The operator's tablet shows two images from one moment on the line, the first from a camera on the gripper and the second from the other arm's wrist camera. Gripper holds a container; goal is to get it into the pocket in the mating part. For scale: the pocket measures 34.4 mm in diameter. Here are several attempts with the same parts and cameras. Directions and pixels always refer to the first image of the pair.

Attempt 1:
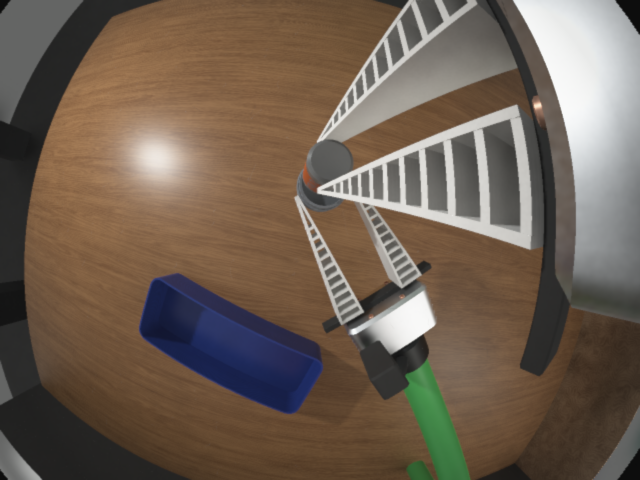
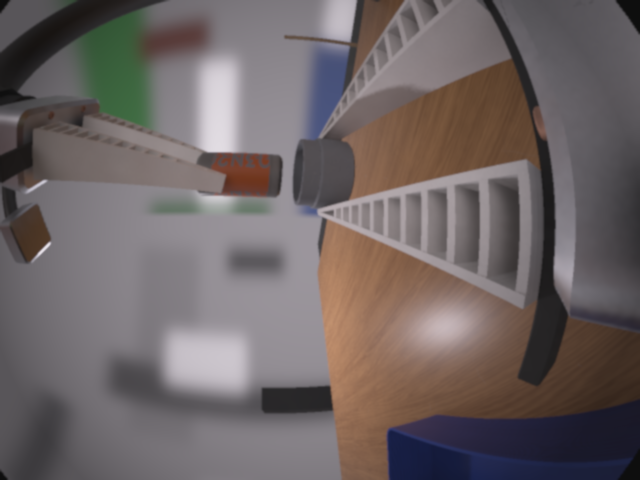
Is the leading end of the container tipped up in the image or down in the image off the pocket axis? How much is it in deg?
0°
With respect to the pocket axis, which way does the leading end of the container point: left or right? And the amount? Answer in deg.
0°
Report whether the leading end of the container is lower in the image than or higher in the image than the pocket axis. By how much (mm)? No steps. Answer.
3.3 mm higher
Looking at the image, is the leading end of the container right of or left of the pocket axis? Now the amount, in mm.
4.4 mm left

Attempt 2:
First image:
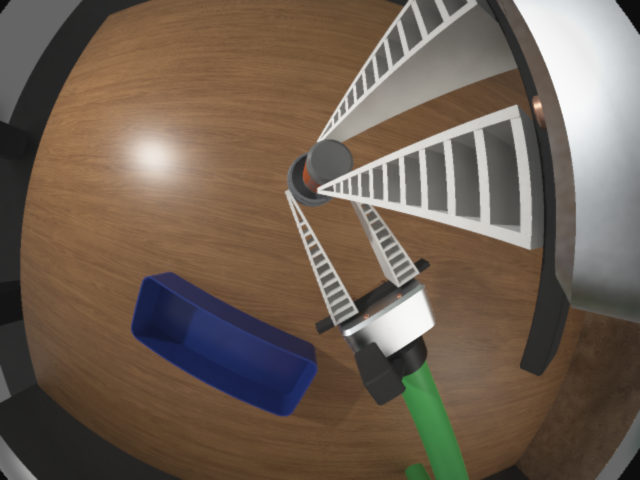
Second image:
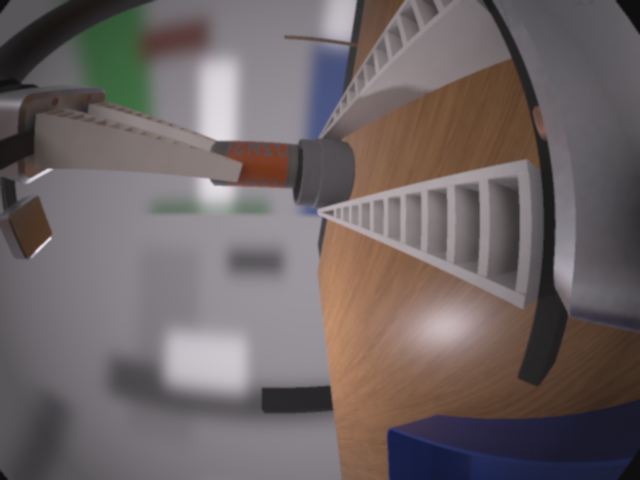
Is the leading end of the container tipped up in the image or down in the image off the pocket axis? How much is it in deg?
0°
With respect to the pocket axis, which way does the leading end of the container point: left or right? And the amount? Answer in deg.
0°
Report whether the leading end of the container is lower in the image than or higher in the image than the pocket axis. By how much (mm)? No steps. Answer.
0.7 mm lower
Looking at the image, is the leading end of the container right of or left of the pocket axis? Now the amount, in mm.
3.3 mm right

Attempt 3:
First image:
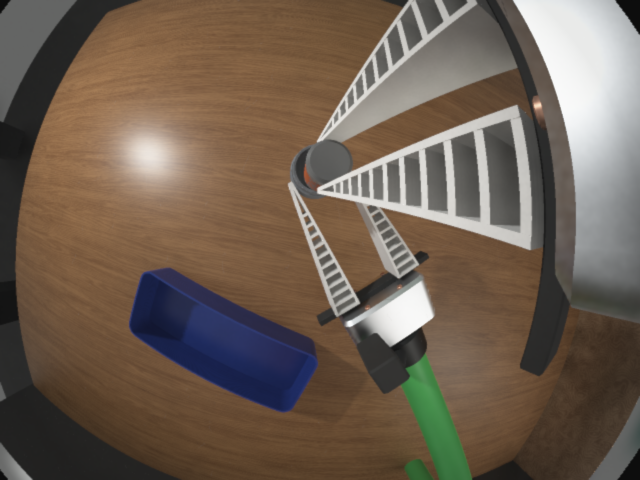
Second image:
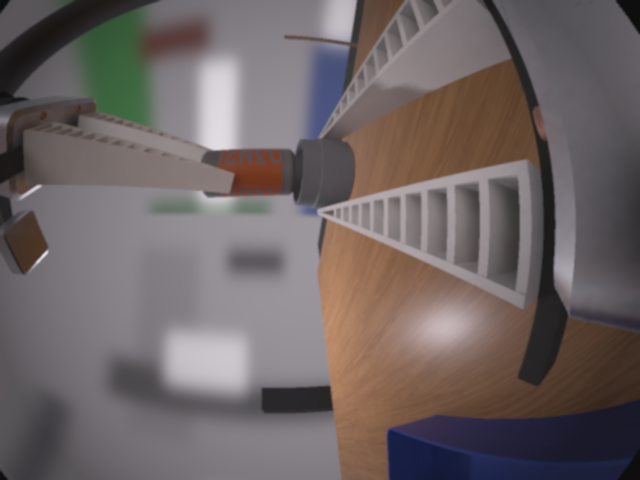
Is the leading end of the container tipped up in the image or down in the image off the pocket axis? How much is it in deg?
1° up
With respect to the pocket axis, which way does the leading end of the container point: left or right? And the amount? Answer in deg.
3° right
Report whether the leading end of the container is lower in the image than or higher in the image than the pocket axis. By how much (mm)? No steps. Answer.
6.3 mm lower
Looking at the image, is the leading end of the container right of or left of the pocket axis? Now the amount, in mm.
1.5 mm right

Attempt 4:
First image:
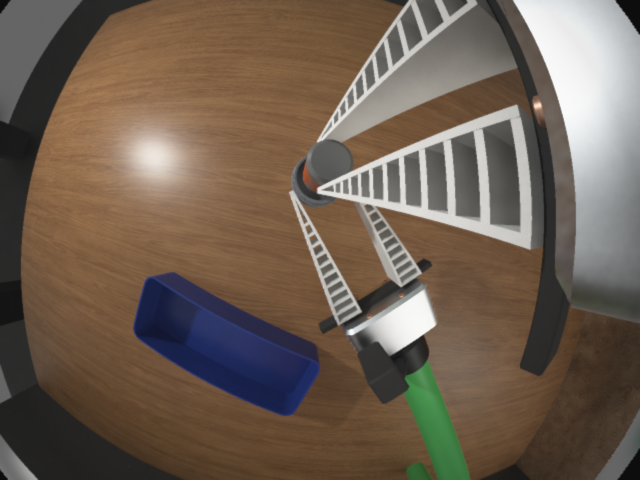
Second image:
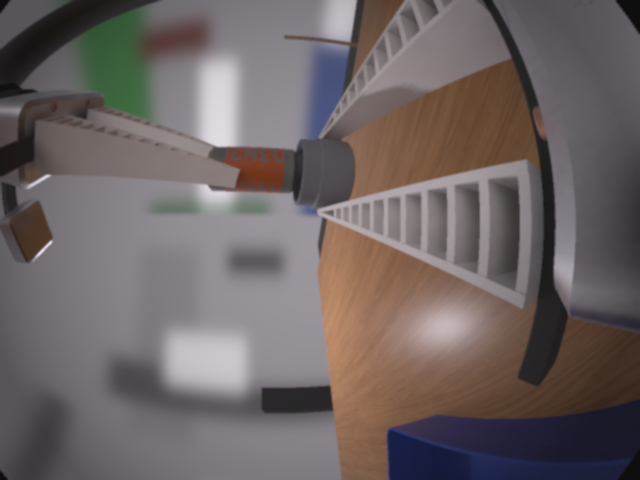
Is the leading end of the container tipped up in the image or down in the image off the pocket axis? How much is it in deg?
0°
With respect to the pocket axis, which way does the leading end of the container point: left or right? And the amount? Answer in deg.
0°
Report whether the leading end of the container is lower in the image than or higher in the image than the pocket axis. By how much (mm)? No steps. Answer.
0.0 mm
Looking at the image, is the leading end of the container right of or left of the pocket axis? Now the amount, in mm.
0.0 mm
